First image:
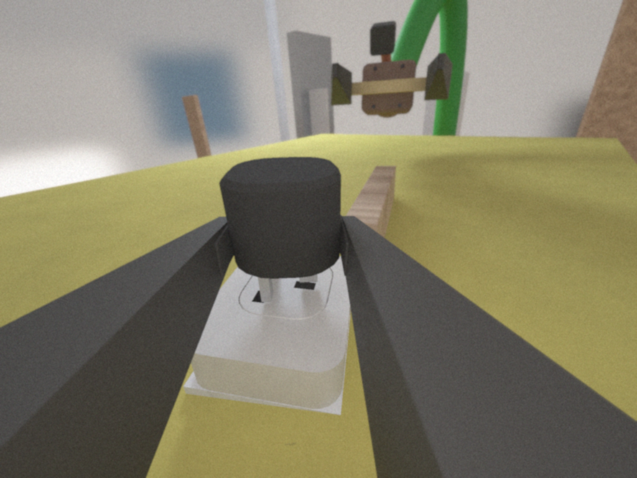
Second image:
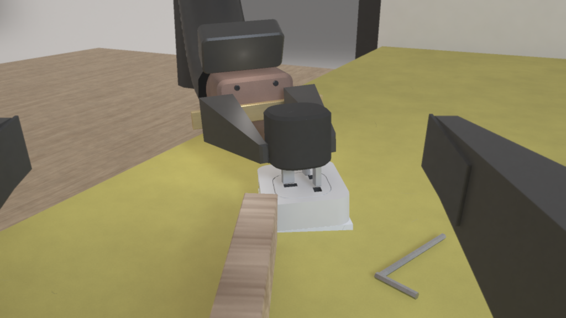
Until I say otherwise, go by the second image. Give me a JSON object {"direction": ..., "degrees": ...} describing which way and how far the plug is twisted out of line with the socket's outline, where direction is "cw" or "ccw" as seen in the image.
{"direction": "ccw", "degrees": 11}
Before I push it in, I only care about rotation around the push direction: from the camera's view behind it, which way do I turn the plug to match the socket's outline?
Clockwise
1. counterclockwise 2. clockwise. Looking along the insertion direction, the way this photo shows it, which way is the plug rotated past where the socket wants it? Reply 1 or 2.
1
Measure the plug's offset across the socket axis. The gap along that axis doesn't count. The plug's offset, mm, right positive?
-1.8 mm
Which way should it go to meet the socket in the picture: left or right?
Right
